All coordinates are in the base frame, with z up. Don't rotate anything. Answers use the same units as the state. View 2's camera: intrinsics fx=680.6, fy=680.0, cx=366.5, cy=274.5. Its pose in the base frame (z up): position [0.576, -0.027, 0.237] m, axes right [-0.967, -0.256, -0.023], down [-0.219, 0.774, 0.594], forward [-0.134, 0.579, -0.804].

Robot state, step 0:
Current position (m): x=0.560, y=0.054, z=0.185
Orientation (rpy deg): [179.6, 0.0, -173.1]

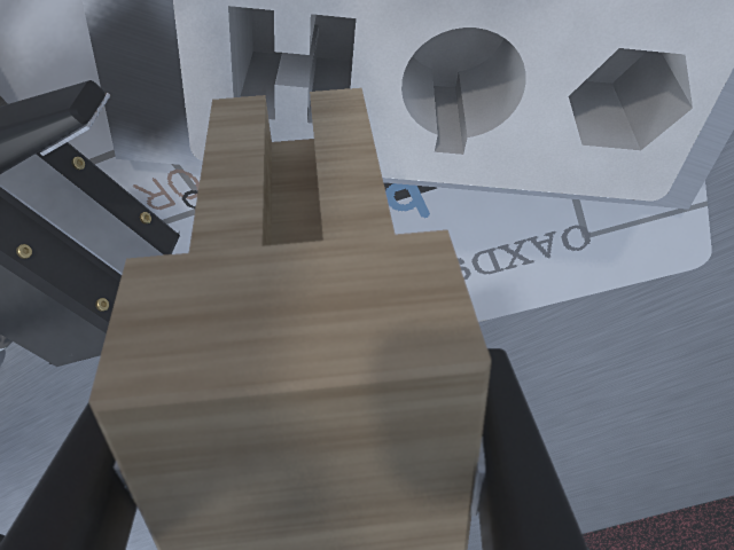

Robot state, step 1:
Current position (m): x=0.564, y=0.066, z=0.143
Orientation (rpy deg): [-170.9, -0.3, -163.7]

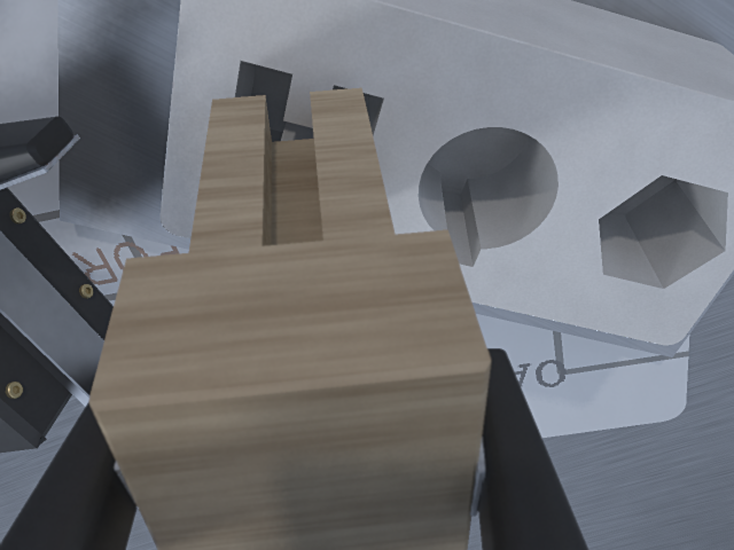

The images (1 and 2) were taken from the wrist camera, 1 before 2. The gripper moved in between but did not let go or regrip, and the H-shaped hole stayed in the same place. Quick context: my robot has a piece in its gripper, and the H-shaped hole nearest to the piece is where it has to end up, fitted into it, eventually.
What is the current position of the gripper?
x=0.564, y=0.066, z=0.143

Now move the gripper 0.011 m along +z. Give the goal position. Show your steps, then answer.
Now at x=0.564, y=0.066, z=0.143
Move by x=0.000, y=0.000, z=0.011
x: 0.564 + 0.000 = 0.564
y: 0.066 + 0.000 = 0.066
z: 0.143 + 0.011 = 0.154
So: x=0.564, y=0.066, z=0.154

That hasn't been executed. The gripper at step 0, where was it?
x=0.560, y=0.054, z=0.185
